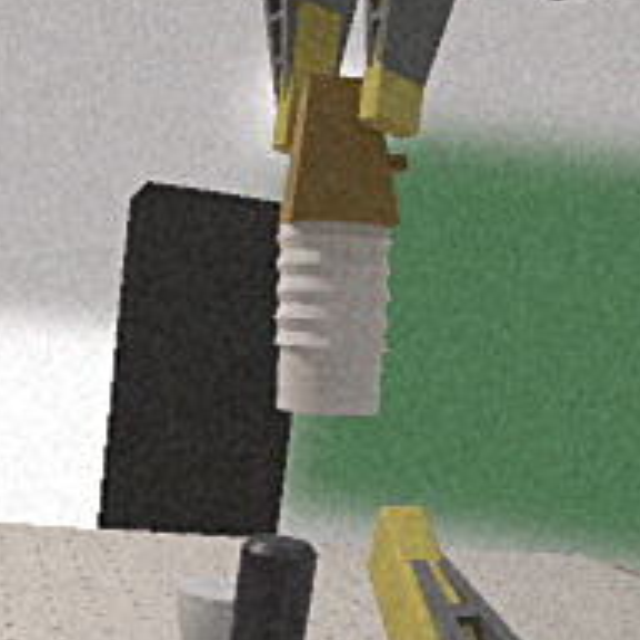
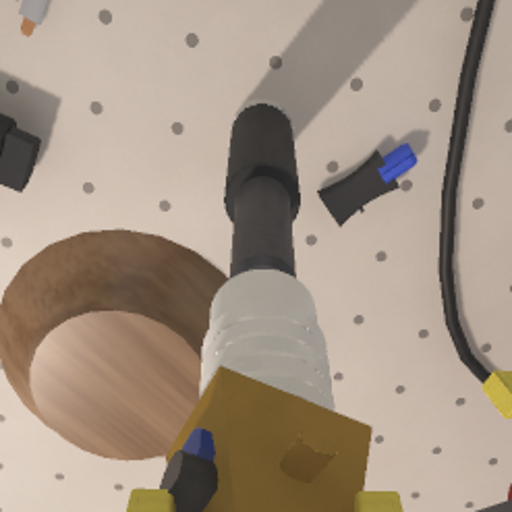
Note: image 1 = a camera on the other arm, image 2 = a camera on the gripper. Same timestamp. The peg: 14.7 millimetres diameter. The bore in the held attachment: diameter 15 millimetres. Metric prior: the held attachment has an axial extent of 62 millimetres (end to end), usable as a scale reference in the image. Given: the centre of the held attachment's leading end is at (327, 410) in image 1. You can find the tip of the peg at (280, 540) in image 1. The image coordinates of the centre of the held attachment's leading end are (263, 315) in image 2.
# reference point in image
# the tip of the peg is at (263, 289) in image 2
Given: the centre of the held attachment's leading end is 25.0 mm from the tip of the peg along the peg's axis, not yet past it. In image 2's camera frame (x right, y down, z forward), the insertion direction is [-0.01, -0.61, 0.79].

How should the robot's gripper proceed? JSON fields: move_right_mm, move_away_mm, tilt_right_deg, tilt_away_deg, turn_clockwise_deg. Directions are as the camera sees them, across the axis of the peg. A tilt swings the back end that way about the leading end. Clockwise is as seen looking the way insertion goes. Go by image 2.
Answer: {"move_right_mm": 0.0, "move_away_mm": 7.0, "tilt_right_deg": -1, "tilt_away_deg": -5, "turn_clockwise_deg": 0}
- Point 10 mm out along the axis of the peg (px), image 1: (287, 488)
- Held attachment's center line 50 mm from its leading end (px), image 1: (336, 146)
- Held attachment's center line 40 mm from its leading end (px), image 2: (268, 467)
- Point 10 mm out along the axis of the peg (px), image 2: (263, 311)
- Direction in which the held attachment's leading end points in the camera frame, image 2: [-0.02, -0.68, 0.73]
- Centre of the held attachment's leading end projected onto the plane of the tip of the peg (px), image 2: (262, 258)
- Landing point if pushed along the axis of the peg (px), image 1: (310, 540)
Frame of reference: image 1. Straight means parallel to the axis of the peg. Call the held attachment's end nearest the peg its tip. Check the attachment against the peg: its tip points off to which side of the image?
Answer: Right
